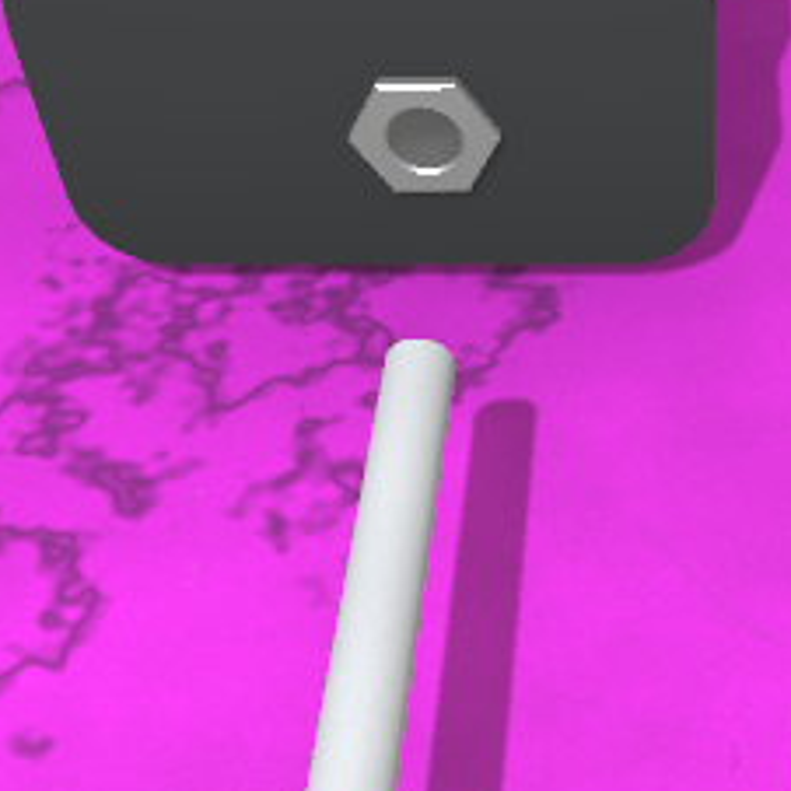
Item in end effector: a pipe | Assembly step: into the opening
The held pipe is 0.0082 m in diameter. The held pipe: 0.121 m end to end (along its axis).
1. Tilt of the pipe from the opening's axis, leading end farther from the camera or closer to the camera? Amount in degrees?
Closer, 0.2 degrees
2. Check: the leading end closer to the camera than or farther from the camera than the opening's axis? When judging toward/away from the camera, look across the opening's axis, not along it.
Closer
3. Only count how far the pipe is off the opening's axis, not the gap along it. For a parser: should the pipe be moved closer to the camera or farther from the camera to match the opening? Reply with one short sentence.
It should be moved farther from the camera.
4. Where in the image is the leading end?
(420, 363)
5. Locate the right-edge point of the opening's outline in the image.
(460, 148)
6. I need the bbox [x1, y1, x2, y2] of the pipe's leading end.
[385, 338, 456, 388]
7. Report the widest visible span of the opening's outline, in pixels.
76 px
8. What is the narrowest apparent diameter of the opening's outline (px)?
59 px
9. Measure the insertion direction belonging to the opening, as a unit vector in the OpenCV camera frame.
[0.00, -0.73, 0.68]
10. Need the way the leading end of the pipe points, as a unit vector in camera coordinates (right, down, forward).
[0.00, -0.73, 0.68]
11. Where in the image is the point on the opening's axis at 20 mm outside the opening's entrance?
(406, 237)
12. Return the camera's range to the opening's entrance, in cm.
22.9 cm
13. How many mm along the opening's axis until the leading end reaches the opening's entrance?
44 mm
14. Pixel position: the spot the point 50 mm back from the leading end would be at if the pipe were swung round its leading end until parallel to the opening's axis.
(362, 731)
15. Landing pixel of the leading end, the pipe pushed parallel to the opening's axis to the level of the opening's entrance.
(457, 134)
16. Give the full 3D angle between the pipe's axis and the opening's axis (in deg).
0.3 degrees
